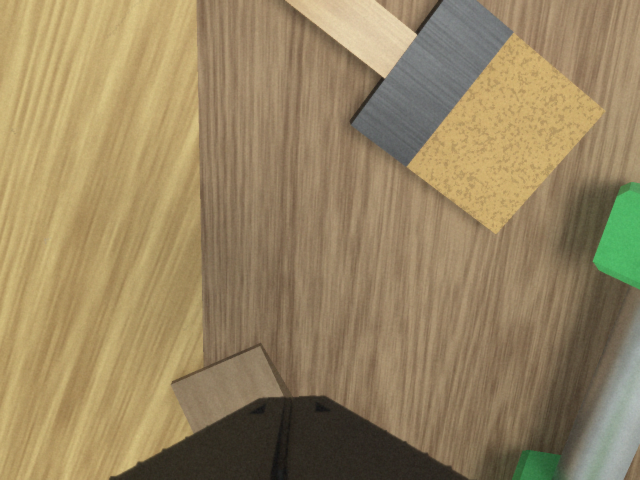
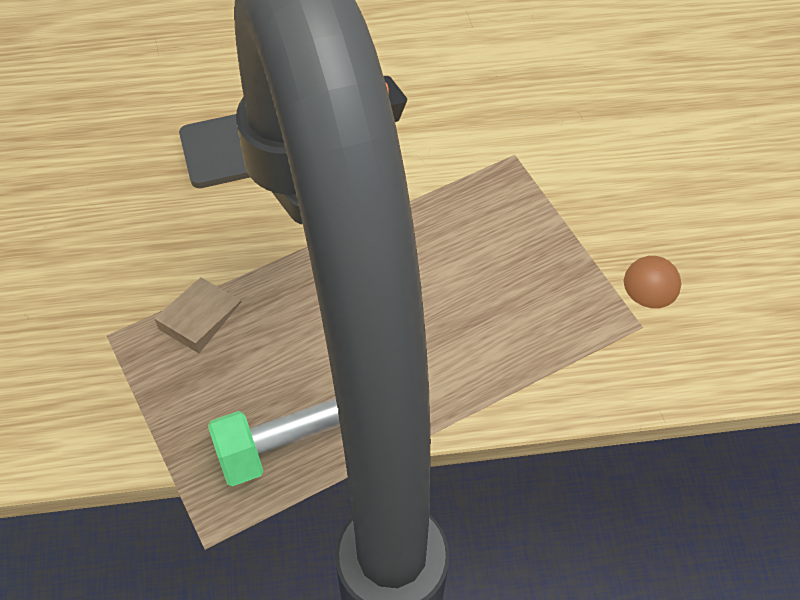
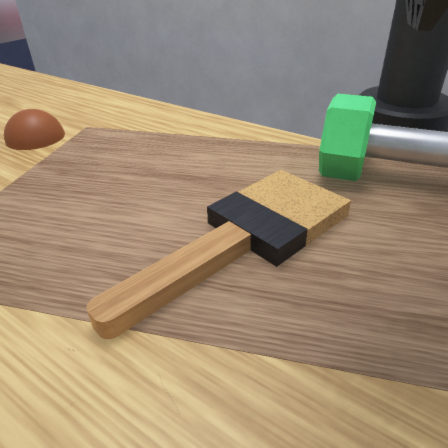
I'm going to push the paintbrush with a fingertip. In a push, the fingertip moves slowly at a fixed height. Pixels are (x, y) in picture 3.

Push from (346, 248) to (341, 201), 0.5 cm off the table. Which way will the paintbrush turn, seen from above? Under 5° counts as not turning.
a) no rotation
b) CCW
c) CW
b
